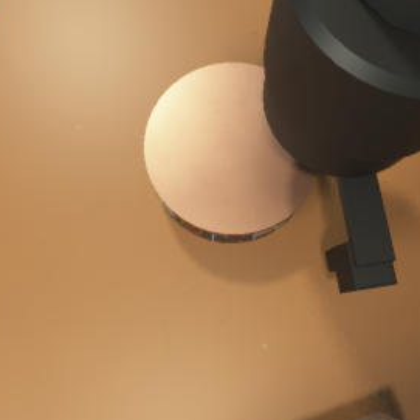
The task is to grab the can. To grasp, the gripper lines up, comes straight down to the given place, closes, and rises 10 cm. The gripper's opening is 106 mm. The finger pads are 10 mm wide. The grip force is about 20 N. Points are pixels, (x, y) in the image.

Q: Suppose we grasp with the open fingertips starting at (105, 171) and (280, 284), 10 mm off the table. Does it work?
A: No.
